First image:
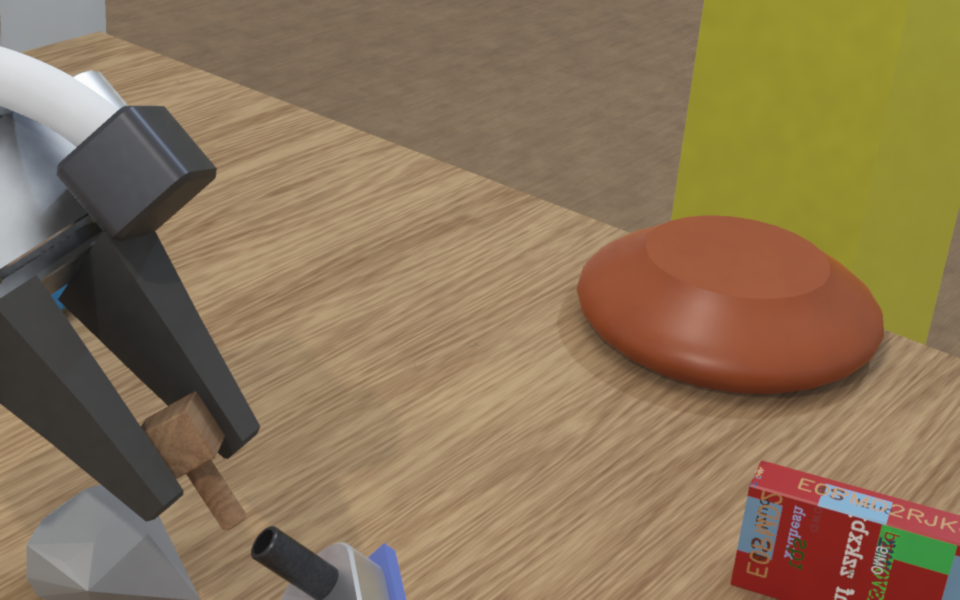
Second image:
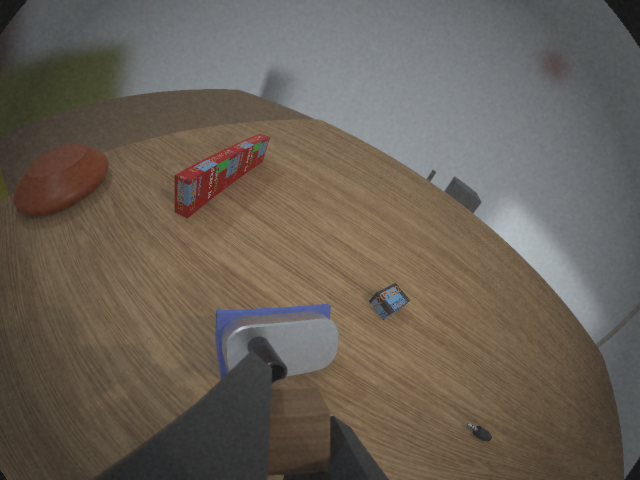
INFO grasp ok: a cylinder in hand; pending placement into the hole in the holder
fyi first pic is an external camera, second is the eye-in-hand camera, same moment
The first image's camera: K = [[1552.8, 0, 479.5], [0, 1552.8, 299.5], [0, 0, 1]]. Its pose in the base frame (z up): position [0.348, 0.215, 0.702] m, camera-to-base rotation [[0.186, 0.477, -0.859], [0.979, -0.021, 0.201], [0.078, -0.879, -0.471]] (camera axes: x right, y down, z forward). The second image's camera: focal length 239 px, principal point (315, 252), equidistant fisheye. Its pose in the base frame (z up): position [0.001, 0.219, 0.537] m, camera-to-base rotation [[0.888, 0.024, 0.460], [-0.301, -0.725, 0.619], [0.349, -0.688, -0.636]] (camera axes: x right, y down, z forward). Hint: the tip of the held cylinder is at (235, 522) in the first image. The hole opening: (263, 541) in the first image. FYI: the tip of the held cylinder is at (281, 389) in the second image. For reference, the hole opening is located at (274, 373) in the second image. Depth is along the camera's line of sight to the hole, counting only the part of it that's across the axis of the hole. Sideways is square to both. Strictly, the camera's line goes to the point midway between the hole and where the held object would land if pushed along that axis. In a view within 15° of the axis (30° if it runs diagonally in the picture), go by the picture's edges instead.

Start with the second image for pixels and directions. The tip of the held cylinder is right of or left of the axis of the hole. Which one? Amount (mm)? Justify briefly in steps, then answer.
Tip at (281, 389), hole at (274, 373)
Gap along the axis ≈ 9.3 mm
Pushed straight in, it lands at (272, 374)
Its miss has a component of 2.1 px left
Scale that way ≈ 2.79 px/mm
Offset = 2.1 / 2.79 = 0.8 mm
=> left, 0.8 mm

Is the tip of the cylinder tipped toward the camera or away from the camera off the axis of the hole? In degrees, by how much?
away, 22 deg

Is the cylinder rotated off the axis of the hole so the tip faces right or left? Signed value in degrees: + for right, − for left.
9
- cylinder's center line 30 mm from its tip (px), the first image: (171, 426)
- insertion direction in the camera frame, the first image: [0.68, 0.57, 0.46]
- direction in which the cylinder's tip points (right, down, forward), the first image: [0.49, 0.84, 0.23]
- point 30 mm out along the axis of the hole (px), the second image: (313, 430)
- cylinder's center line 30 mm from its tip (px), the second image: (288, 439)
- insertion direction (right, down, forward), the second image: [-0.46, -0.08, 0.89]
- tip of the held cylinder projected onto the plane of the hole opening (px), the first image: (262, 540)

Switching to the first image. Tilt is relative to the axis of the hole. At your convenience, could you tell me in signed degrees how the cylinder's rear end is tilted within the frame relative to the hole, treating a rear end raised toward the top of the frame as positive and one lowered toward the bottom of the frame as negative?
+22°

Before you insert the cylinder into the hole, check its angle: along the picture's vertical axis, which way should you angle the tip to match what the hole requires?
Up

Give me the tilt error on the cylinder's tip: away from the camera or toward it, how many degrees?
Toward the camera, 9°

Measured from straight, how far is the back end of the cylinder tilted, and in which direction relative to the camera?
9°, away from the camera
